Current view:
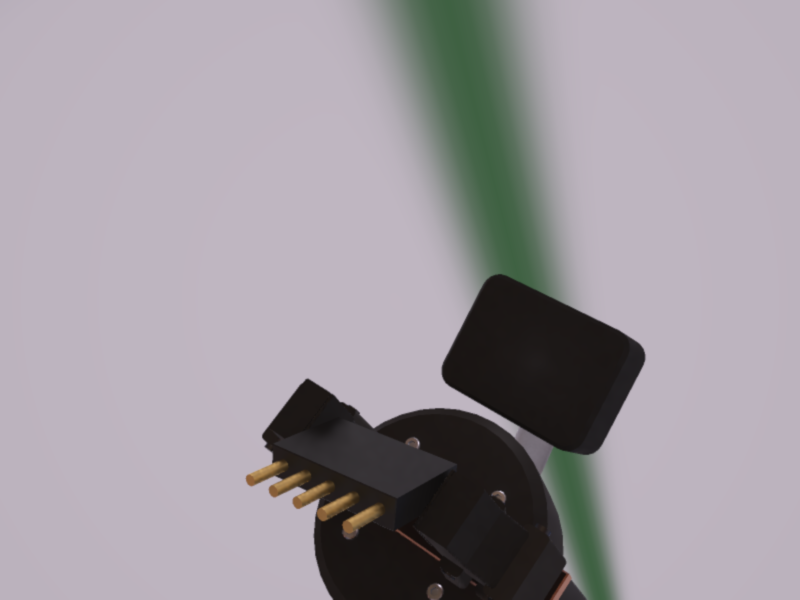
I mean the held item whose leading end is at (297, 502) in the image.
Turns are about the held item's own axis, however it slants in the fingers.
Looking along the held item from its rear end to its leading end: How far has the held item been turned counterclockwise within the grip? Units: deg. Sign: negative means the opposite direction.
-10
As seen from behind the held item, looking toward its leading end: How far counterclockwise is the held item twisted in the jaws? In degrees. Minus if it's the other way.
-10
